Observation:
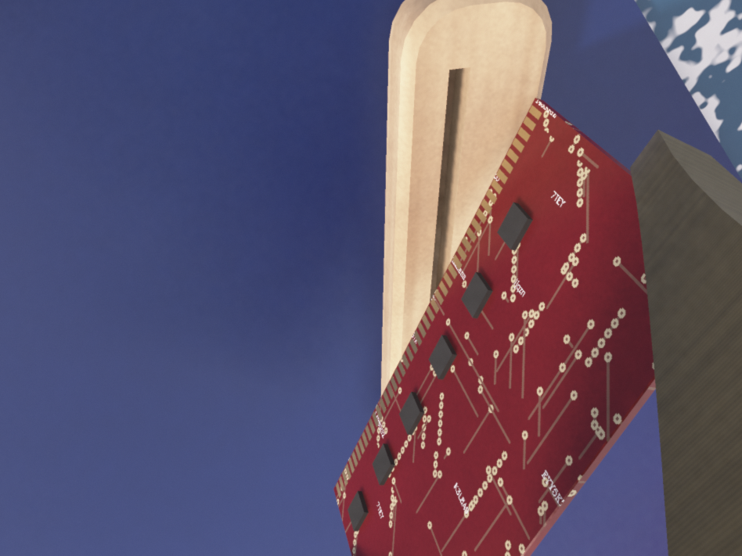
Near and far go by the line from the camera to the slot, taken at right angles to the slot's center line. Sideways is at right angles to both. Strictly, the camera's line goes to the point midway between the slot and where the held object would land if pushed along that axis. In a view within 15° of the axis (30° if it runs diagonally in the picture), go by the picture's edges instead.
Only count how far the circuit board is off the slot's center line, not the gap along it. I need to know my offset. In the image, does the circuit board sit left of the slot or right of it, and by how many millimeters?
Left of it, 5 mm
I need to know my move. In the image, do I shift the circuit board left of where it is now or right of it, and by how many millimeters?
Right of it, 5 mm
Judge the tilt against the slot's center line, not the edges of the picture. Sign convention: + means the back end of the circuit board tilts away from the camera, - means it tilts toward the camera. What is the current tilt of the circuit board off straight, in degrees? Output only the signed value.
-7
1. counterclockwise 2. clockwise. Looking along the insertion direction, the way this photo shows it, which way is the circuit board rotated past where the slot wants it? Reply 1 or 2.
2
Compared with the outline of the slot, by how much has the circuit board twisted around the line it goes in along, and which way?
Clockwise, 24°.
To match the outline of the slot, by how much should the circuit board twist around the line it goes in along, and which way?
Anticlockwise, 24°.
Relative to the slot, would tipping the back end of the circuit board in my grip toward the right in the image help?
No
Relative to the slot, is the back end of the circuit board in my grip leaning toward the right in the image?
Yes
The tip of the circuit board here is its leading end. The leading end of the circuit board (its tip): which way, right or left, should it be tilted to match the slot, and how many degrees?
Right, 2°
